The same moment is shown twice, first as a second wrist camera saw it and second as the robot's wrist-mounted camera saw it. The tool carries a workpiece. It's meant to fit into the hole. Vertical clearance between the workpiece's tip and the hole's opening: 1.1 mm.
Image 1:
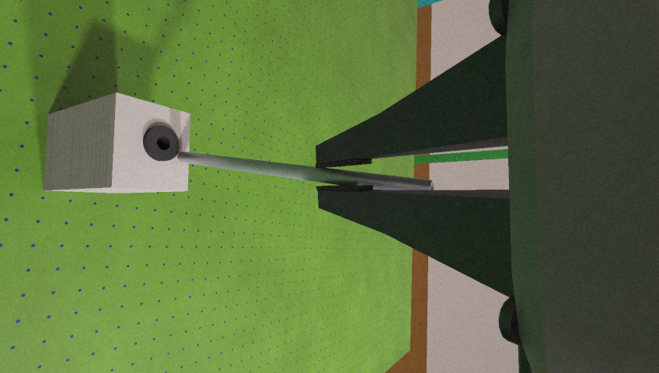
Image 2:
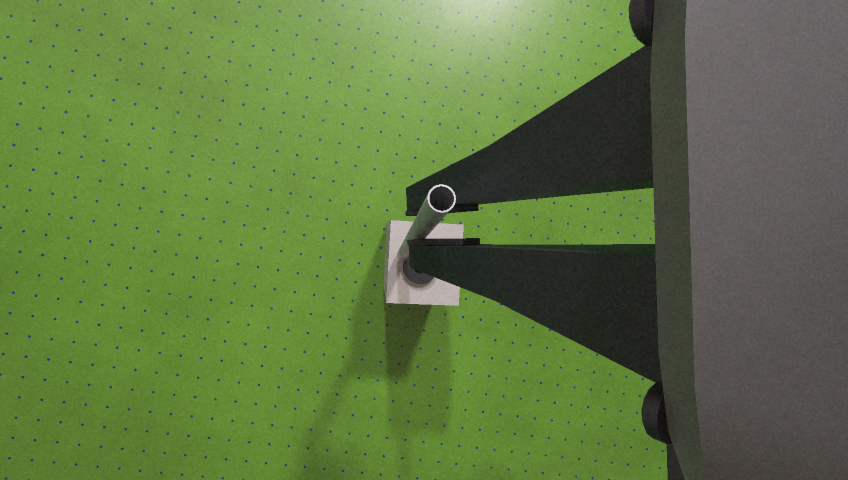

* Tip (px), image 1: (182,157)
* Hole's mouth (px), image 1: (163,143)
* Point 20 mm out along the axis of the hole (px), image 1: (194,138)
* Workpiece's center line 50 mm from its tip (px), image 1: (269,168)
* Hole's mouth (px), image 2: (420,267)
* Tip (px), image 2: (402,255)
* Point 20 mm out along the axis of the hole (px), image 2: (426,271)
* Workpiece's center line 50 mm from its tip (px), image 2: (412,240)
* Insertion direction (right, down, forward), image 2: [-0.12, -0.03, 0.99]
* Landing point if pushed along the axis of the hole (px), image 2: (402,255)
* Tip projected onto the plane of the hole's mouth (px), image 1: (180,157)

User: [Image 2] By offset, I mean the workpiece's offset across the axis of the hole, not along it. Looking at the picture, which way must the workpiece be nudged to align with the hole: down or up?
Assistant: Down

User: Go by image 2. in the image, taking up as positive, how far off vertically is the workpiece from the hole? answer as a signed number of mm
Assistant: +5.3 mm

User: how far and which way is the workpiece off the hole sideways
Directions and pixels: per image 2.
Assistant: 7.9 mm left

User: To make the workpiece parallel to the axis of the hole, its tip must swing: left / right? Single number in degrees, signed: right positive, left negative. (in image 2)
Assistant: 0

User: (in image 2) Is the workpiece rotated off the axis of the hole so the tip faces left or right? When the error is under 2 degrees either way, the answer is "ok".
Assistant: ok

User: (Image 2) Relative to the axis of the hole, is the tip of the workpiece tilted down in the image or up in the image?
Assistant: Down
